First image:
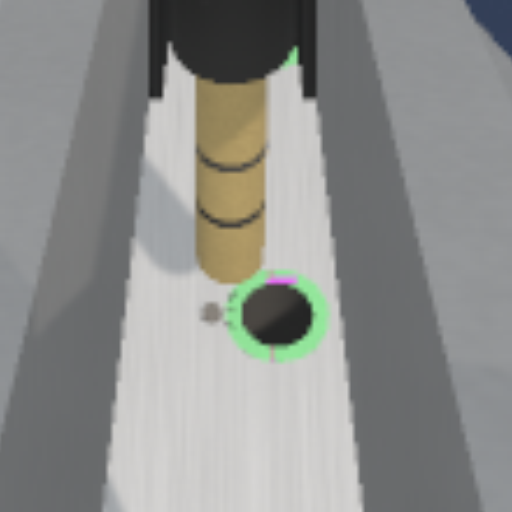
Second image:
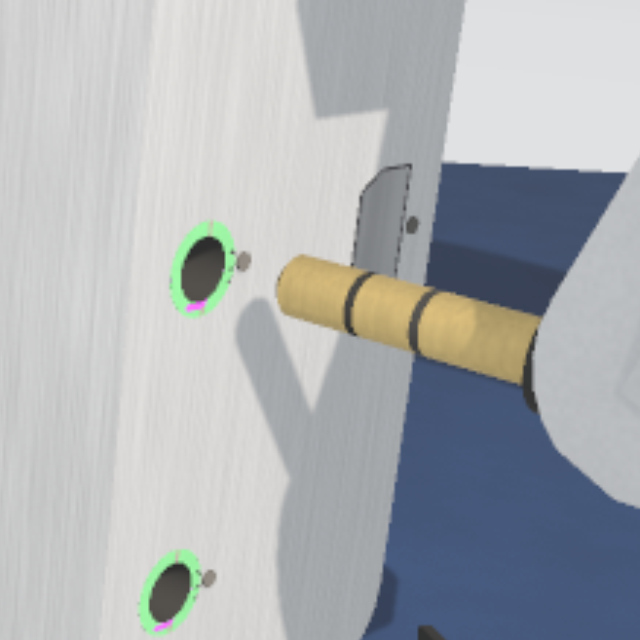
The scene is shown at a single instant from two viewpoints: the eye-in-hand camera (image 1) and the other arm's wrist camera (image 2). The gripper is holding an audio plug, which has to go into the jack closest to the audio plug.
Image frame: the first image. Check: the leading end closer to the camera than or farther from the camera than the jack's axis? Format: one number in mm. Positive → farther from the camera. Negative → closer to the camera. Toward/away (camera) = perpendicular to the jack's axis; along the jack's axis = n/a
0.2
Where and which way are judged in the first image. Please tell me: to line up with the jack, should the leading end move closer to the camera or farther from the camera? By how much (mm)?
closer, 0.2 mm
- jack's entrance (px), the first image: (277, 314)
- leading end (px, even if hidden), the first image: (230, 260)
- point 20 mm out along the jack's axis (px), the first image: (280, 175)
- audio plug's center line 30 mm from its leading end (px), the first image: (231, 35)
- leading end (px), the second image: (289, 283)
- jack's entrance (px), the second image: (202, 269)
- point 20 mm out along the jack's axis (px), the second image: (364, 317)
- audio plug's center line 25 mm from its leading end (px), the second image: (506, 344)
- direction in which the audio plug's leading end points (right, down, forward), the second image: [-0.70, -0.29, 0.66]
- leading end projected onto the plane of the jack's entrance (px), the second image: (230, 266)
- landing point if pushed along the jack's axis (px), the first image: (230, 311)
